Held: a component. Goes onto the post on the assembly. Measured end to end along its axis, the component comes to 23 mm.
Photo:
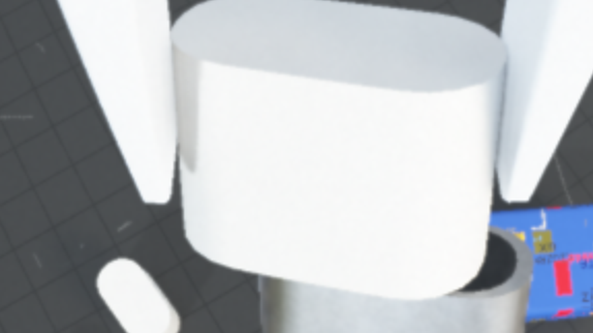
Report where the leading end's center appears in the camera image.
(333, 234)
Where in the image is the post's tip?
(395, 248)
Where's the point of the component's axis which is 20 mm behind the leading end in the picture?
(335, 65)
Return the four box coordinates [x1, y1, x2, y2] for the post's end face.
[259, 203, 532, 298]
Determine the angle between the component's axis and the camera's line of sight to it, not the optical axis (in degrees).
53.0°
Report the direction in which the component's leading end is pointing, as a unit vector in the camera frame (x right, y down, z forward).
[-0.04, 0.94, 0.35]
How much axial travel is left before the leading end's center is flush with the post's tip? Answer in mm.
1 mm
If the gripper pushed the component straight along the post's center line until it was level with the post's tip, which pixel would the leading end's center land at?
(333, 241)
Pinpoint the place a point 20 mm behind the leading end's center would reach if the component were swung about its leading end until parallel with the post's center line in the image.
(337, 58)
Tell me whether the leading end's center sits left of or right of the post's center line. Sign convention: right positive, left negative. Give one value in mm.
-7
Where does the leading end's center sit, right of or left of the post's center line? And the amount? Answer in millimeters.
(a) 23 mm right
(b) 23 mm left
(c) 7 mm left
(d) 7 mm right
c
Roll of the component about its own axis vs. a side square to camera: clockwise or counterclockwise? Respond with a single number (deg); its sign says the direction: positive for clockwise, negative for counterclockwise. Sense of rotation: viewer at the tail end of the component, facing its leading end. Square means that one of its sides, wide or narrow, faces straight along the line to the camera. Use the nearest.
14.9
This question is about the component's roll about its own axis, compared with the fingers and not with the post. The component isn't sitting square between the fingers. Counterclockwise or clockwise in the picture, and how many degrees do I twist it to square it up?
Counterclockwise, 17.0°
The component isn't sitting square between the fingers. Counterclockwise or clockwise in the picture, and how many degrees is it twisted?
Clockwise, 17.0°
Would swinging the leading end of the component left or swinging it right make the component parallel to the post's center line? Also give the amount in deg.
Left, 0.2°
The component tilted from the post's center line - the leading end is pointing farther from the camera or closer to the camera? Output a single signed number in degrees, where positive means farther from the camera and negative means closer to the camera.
4.2
